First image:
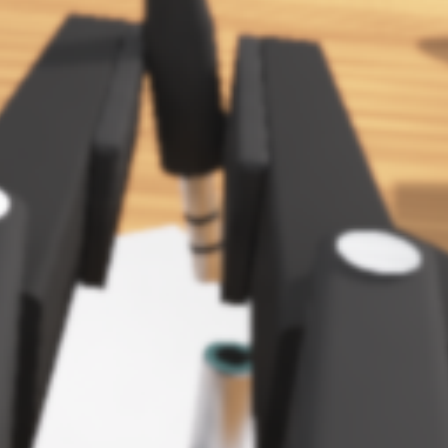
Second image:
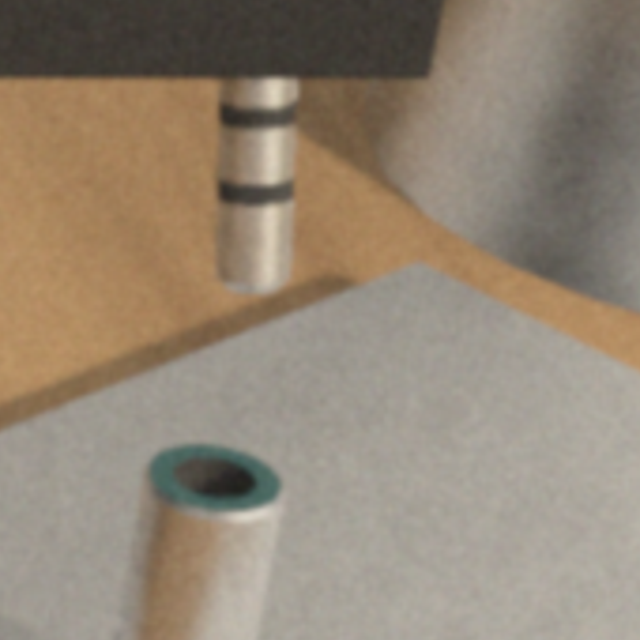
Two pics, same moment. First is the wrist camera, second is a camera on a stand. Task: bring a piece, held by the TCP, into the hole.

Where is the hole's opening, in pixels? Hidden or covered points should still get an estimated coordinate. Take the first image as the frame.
(231, 356)
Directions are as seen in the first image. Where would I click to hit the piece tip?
(209, 279)
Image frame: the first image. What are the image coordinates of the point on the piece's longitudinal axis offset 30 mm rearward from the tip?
(176, 10)
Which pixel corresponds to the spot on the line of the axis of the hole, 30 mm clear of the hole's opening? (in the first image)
(272, 92)
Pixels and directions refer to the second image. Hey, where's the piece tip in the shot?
(251, 286)
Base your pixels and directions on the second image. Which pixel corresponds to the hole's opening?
(214, 478)
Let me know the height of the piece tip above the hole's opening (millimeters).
8 mm
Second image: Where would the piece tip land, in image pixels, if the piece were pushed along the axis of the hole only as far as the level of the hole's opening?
(222, 442)
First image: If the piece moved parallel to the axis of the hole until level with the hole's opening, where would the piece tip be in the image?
(199, 346)
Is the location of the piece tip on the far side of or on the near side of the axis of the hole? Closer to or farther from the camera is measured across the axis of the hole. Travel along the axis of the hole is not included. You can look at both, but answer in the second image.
far side
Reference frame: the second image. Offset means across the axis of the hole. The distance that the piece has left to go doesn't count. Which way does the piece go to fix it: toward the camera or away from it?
Toward the camera, 4 mm.
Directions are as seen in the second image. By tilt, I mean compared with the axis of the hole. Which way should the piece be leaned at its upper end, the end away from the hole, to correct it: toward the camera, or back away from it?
Toward the camera
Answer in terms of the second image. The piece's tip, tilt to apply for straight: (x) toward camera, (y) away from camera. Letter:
y
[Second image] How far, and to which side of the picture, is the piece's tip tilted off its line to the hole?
9° to the right
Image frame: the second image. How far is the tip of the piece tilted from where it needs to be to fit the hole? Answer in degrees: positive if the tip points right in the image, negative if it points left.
+9°
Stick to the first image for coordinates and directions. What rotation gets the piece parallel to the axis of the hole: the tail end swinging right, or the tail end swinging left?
right
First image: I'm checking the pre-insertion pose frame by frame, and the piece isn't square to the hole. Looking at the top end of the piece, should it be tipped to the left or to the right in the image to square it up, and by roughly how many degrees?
To the right, about 12°
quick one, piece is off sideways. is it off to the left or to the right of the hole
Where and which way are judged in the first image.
to the left
